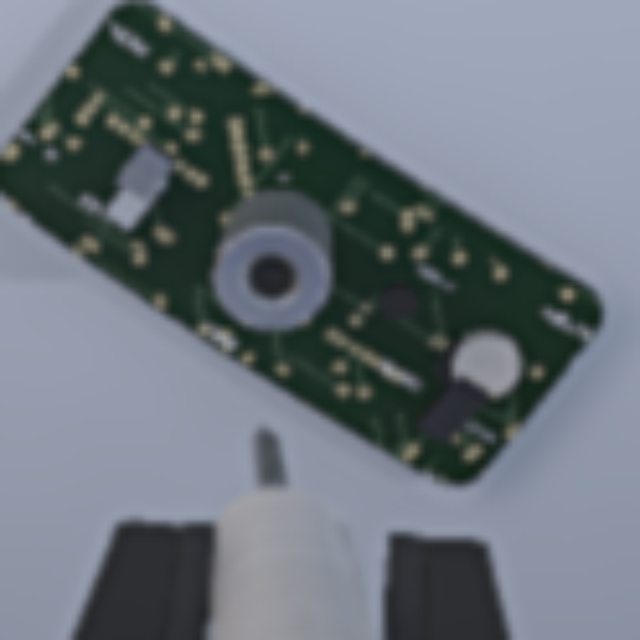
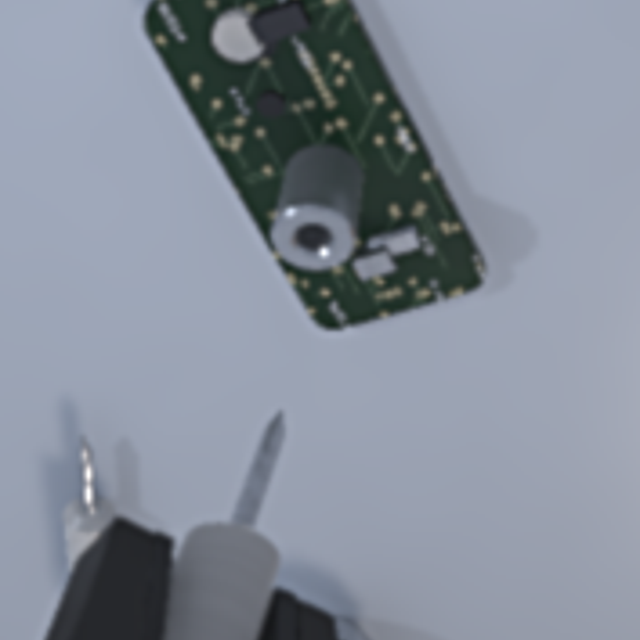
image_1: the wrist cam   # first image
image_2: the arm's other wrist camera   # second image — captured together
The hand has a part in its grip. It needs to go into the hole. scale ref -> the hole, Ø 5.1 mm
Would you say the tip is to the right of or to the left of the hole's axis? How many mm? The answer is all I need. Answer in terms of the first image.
right, 1.0 mm

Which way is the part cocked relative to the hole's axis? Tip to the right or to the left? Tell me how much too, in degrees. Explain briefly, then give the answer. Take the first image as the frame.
Tip at [261, 427]
30 mm back along its center line: [287, 590]
If it were straight, that would be at [239, 586]
The difference has a component of 47.4 px to the right
At about 15.85 px/mm, that's 47.4 / 15.85 = 3.0 mm
Its rear end leans asin(3.0 / 30) = 6° that way, so its tip points to the left
So: left, 6°

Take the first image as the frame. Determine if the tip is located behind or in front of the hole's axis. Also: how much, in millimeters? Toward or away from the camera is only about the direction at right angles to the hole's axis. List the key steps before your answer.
The first image: tip at [261, 427], hole at [271, 279]
The second image: tip at [281, 411], hole at [313, 239]
Let g be the gap along the axis, d the offset away from the first image's camera, and s the offset to the right in the first image
s ≈ 1.0 mm
In the first image it looks 12.6 mm out along the axis: 0.3 g + 0.95 d - 0.01 s = 12.6
In the second image it looks 20.3 mm out along the axis: 0.61 g - 0.68 d - 0.4 s = 20.3
Solving: g = 36.0 mm, d = 1.9 mm
So: behind, 1.9 mm
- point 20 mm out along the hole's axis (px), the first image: [261, 342]
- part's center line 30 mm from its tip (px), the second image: [212, 605]
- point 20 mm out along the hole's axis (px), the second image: [295, 334]
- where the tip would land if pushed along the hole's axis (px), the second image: [316, 227]
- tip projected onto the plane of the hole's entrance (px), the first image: [279, 298]

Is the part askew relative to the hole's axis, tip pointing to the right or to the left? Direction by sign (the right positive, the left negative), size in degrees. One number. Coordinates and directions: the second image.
5

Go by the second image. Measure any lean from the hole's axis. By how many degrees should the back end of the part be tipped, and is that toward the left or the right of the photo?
5°, toward the right.

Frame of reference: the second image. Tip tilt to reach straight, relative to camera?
3° toward the camera.

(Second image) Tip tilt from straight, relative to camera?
3° away from the camera.
